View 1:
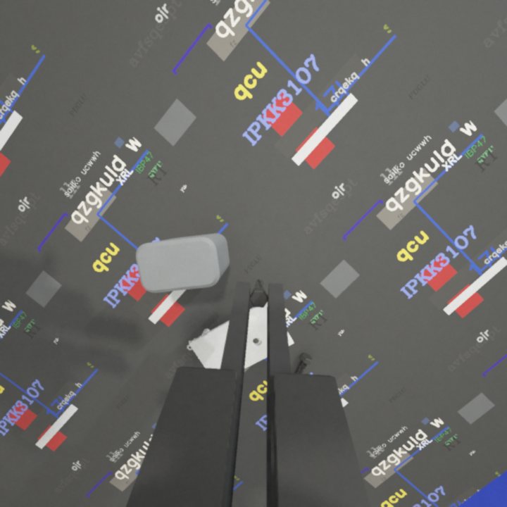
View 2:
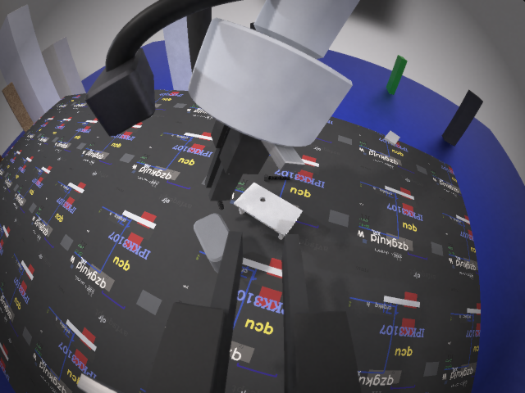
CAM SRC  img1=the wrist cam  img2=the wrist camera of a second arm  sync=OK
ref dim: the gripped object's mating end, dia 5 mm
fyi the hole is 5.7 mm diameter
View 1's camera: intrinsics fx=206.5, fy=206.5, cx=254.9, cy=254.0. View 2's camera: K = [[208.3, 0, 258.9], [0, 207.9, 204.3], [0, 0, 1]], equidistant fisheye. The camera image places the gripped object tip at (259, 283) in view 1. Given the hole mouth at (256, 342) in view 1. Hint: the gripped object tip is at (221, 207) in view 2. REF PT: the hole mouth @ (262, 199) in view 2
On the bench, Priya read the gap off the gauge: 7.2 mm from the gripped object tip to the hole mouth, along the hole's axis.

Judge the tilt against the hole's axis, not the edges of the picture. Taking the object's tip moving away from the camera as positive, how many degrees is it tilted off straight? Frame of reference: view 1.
3°

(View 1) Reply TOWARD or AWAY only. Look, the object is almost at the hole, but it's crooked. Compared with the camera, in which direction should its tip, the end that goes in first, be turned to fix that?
TOWARD

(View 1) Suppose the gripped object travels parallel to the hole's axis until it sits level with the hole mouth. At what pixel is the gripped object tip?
(259, 279)

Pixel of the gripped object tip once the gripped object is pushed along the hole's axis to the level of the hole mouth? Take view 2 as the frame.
(222, 211)

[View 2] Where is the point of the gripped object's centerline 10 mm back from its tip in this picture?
(220, 202)

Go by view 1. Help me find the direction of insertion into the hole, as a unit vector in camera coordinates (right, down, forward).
[0.01, -0.15, 0.99]

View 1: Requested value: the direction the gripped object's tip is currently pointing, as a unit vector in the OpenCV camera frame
[0.03, -0.09, 1.00]

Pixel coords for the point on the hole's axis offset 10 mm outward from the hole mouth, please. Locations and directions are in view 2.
(263, 193)

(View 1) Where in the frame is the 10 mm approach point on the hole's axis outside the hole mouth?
(256, 351)

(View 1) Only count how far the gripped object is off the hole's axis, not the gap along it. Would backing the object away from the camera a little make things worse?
No

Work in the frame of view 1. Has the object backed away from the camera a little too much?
No
